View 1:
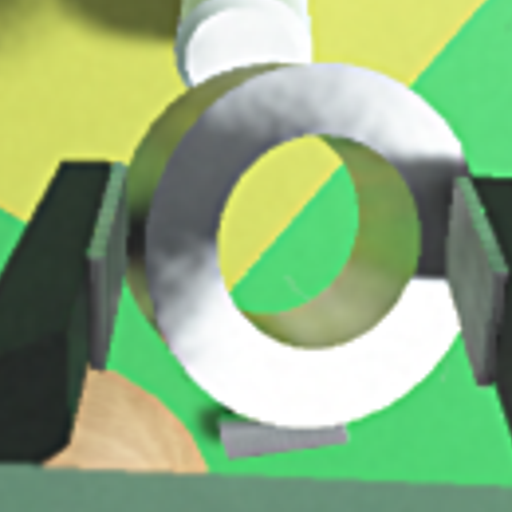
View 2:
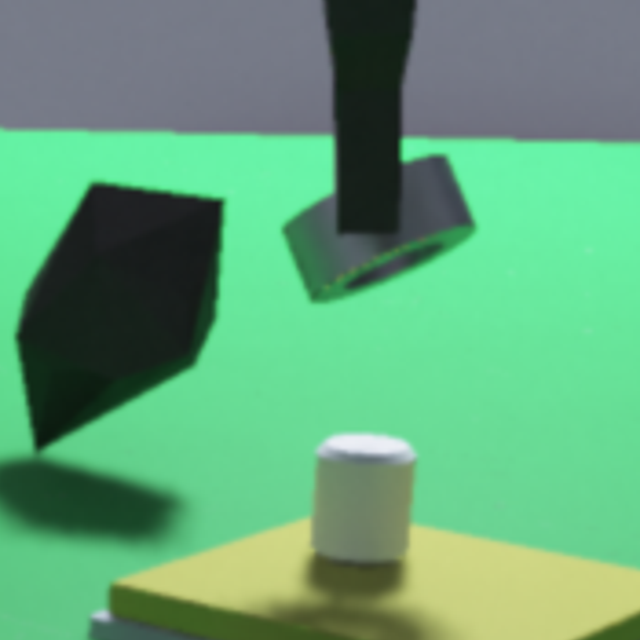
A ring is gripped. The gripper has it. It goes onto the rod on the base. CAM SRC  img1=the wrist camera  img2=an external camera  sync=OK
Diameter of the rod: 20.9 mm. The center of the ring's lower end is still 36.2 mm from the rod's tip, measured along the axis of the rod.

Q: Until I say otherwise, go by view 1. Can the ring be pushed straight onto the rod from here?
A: Not yet. Swing the ring's rear end 18 deg left and 26 deg away from the camera, pivoting on its leading end. Move the ring 4.3 mm left and 2.9 mm toward the camera. Then push it straight on.
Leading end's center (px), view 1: (271, 218)
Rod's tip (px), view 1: (242, 60)
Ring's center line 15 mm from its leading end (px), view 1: (318, 241)
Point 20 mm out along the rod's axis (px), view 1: (238, 127)
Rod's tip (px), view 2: (367, 444)
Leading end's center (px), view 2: (393, 266)
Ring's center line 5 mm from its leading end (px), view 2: (384, 243)
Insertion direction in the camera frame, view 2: [-0.03, 0.93, 0.37]
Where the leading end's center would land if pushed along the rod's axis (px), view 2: (379, 440)
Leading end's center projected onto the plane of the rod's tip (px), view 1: (270, 78)
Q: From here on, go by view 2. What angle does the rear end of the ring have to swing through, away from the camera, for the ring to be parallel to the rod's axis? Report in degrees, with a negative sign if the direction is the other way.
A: -18
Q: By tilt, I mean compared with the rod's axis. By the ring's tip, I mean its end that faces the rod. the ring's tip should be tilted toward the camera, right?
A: no
